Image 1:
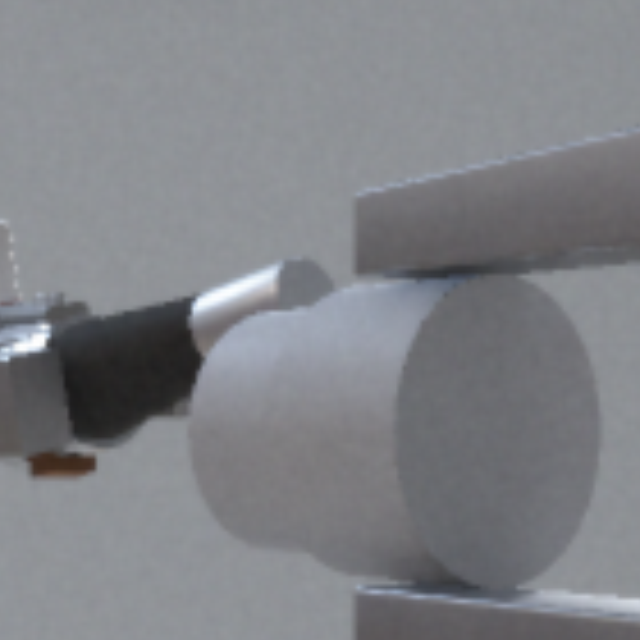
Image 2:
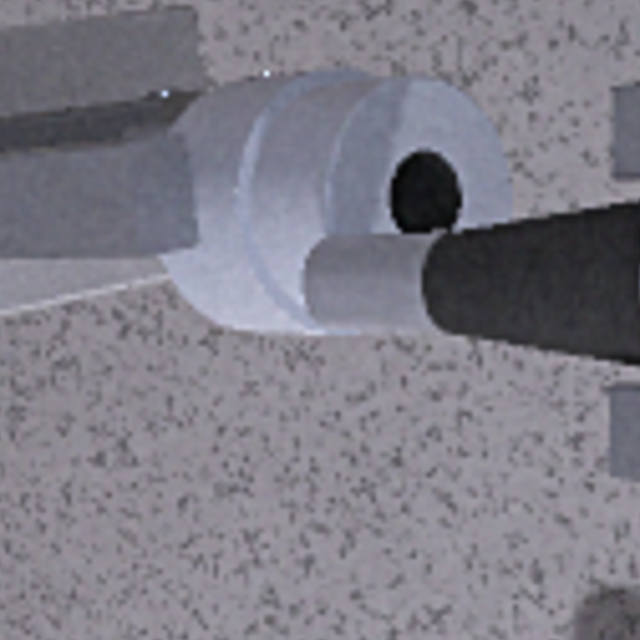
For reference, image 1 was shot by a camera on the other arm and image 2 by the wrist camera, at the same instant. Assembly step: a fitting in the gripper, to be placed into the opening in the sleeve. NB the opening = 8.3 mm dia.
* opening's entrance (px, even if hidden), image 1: [275, 431]
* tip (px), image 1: [307, 296]
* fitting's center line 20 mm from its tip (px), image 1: [168, 352]
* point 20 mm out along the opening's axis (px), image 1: [127, 431]
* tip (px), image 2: [331, 282]
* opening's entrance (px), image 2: [425, 198]
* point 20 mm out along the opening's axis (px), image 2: [604, 190]
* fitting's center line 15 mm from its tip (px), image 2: [487, 283]
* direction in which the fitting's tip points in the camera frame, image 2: [-0.69, 0.01, 0.72]
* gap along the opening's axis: 1.0 mm
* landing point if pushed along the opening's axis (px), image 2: [323, 282]
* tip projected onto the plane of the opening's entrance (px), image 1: [315, 295]
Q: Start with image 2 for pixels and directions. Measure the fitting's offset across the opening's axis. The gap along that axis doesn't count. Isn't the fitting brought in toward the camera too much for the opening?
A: Yes
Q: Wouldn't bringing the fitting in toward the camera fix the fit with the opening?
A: No
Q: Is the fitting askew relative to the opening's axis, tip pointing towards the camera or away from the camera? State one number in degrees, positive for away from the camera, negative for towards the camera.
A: -12
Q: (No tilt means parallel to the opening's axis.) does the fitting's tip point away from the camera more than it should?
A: no
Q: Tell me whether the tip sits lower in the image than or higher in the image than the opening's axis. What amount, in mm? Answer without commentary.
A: 7.0 mm lower
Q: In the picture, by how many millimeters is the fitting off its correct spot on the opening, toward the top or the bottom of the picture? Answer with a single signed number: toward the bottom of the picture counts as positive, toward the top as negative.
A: +7.0 mm
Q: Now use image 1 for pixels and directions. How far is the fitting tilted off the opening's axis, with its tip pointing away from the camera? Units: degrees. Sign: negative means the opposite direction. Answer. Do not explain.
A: -1
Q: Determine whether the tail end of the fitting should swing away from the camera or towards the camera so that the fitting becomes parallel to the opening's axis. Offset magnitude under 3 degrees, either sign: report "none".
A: none
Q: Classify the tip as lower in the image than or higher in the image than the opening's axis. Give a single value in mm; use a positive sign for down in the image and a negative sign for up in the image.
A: -12.0
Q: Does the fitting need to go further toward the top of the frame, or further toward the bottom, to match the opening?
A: Further toward the bottom
